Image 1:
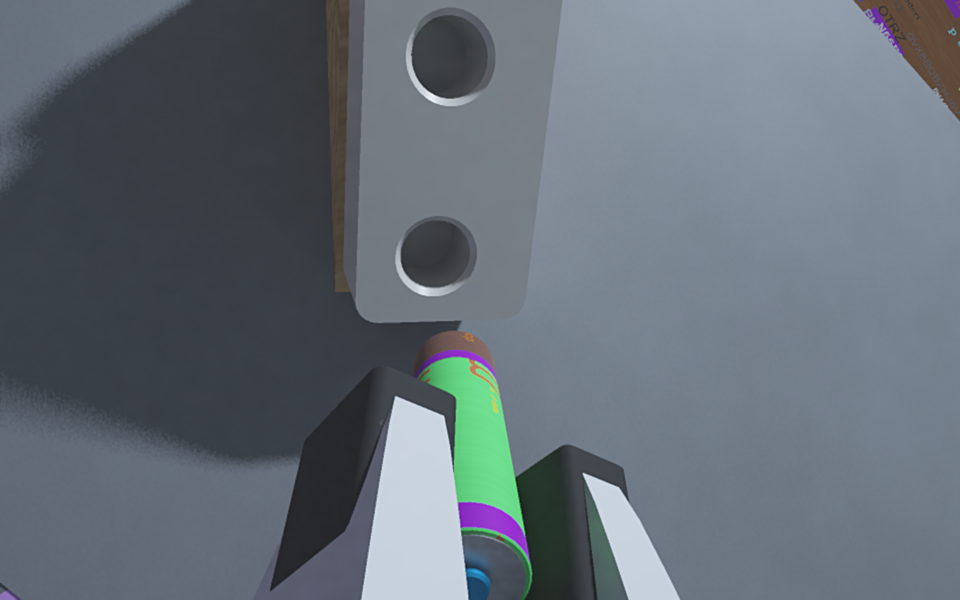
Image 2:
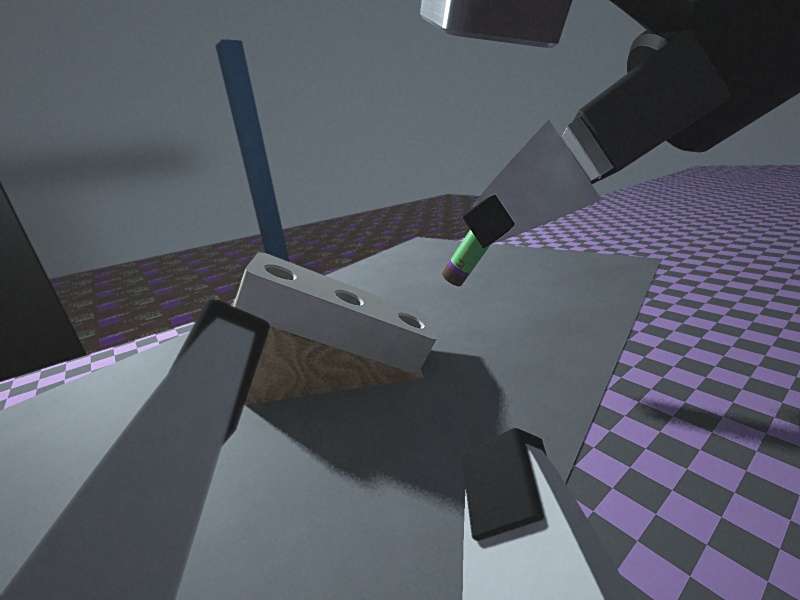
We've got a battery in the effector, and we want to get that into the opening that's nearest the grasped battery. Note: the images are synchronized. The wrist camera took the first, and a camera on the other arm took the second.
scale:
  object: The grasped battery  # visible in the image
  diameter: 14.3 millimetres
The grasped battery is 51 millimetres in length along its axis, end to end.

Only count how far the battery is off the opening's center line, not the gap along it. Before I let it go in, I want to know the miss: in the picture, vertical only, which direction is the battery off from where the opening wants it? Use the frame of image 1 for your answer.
Down

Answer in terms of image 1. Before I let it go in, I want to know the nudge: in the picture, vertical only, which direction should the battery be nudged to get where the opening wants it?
Up

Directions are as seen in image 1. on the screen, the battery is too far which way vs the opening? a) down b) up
a

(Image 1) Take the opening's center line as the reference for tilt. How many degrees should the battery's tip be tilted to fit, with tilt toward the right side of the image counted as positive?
-13°

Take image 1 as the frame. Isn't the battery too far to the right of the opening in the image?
No

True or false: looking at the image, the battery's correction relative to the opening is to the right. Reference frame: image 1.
True
